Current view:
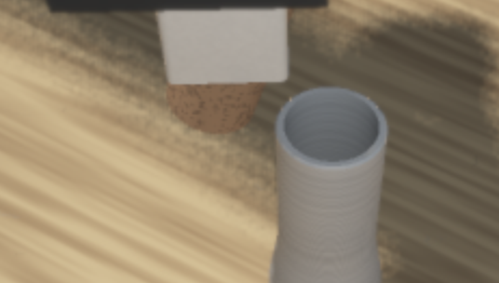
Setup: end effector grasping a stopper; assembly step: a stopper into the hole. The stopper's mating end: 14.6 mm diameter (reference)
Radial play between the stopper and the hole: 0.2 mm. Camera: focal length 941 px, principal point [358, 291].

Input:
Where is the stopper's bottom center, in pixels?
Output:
[210, 100]

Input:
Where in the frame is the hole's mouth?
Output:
[331, 125]

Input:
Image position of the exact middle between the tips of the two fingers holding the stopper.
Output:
[226, 8]

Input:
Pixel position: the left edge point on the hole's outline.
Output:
[283, 126]

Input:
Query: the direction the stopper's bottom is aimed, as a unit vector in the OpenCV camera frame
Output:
[-0.29, 0.54, 0.79]

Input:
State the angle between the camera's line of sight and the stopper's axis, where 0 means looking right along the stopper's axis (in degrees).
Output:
45

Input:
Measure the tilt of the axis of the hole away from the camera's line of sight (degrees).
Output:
44

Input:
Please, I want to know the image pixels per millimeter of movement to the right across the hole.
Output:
6.4

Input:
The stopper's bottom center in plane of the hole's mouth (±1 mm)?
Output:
no

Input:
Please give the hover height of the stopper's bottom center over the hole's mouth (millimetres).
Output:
8.5

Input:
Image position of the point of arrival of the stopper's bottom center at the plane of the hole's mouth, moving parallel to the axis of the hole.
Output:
[214, 140]

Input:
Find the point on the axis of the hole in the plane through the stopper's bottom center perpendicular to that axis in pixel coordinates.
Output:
[333, 85]

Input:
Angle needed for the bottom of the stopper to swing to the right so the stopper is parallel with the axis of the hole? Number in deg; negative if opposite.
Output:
14

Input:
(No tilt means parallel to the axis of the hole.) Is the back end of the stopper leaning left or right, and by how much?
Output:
Right, 14°

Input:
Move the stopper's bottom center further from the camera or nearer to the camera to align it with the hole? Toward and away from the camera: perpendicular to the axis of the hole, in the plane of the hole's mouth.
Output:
further

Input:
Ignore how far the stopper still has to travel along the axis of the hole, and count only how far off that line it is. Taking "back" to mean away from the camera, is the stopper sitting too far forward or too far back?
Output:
too far forward

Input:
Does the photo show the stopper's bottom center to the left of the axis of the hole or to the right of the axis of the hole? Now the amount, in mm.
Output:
18.1 mm left
